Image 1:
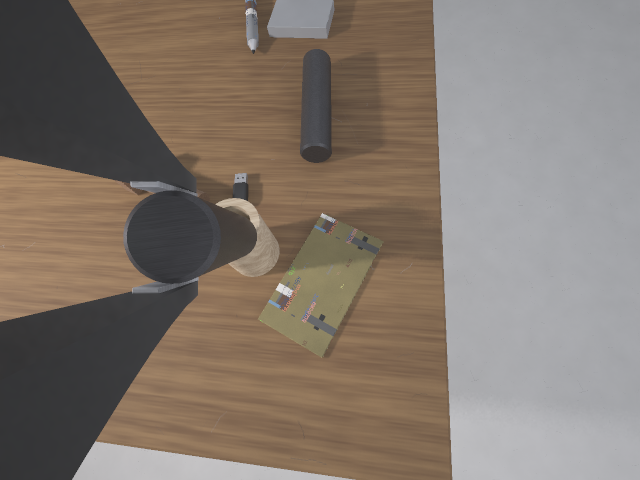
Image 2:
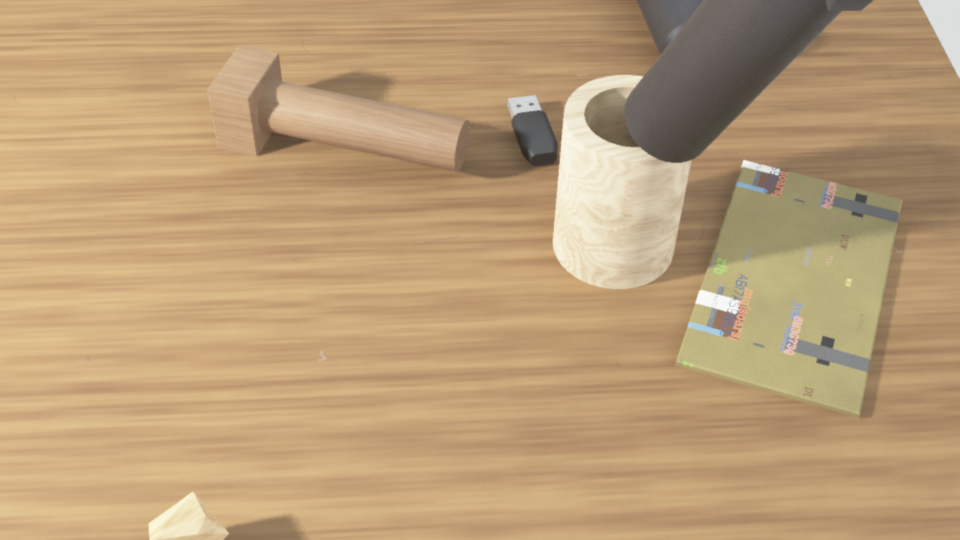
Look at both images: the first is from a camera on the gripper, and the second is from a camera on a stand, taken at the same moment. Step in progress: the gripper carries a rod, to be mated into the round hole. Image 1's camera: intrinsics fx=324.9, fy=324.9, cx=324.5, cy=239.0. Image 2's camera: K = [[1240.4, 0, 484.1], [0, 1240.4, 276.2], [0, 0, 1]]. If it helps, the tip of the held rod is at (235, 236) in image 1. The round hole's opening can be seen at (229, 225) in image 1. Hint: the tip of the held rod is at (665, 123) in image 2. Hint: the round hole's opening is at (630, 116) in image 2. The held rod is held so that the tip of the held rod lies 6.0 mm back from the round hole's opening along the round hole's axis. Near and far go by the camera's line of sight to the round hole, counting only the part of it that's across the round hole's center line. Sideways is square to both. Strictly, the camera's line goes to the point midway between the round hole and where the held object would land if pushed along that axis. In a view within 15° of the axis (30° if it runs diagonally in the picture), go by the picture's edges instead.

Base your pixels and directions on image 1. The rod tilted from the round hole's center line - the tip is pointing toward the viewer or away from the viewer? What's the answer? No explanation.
Away

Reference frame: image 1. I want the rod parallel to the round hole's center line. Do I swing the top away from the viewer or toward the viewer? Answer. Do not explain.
Away

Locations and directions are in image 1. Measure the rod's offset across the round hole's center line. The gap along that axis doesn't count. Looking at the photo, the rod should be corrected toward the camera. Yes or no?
No

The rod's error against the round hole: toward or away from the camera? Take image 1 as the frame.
Toward
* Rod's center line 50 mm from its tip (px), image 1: (220, 236)
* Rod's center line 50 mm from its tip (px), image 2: (735, 44)
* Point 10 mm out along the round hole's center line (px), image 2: (634, 93)
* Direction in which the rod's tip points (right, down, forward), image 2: [-0.29, 0.36, 0.89]
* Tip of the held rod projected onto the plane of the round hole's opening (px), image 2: (662, 137)
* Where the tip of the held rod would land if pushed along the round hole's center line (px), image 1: (238, 239)

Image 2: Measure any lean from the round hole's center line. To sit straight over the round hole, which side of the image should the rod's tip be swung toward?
Right
